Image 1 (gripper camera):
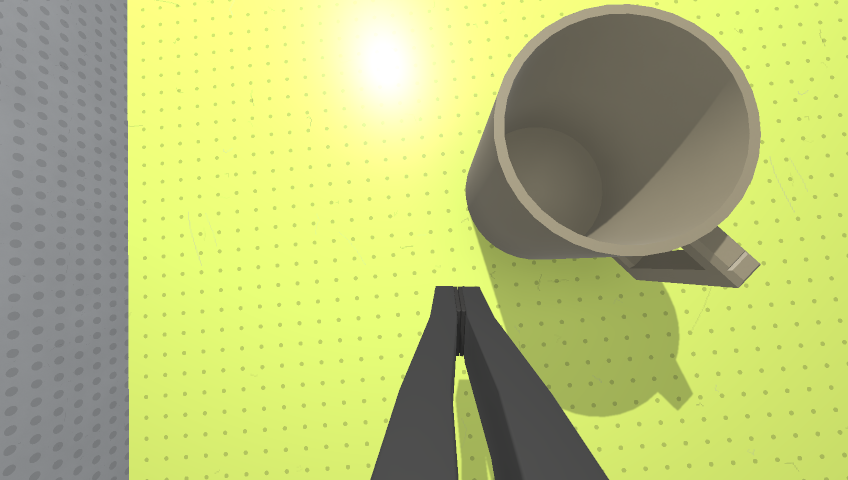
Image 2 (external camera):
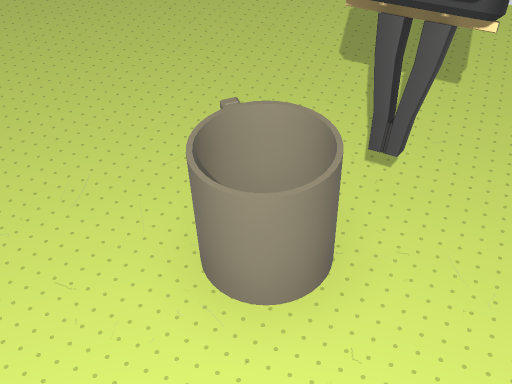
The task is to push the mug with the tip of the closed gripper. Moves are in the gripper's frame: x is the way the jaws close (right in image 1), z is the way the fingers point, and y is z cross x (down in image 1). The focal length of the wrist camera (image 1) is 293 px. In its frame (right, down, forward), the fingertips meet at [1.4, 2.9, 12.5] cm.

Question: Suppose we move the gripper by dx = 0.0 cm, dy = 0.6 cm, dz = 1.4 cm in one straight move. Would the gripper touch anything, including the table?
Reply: No.

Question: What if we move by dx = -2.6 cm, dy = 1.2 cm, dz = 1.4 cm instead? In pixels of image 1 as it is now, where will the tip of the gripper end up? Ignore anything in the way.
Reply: [400, 312]

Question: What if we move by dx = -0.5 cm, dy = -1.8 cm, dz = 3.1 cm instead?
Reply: [444, 243]
